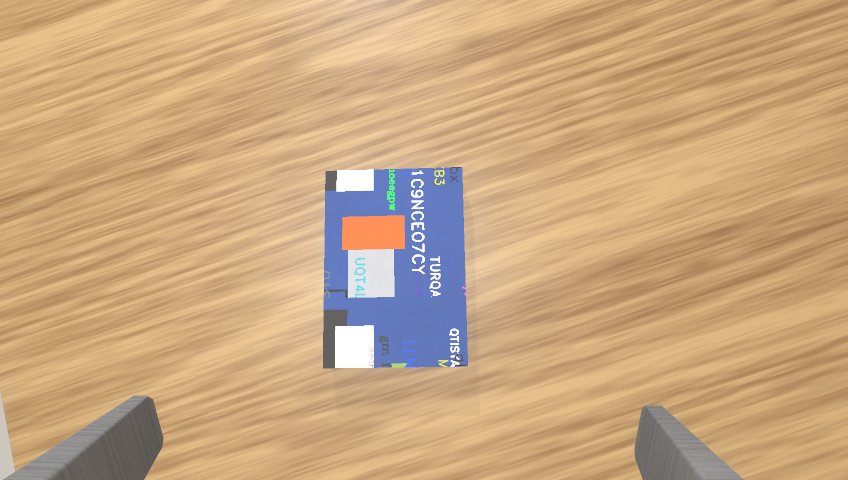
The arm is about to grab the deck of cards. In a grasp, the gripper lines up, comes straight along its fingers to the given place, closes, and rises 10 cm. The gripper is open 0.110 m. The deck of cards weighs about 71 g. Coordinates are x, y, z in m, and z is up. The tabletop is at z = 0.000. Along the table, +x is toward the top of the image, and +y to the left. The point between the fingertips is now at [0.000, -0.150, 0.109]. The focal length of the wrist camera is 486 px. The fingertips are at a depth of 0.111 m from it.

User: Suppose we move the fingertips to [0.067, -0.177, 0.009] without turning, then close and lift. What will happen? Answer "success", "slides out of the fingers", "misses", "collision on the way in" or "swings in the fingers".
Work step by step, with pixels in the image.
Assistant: Open fingertips: [356, 218] and [602, 218]
Their height above the table: 0.009 m
Way in: a finger hits the deck of cards at [351, 240].
Answer: collision on the way in
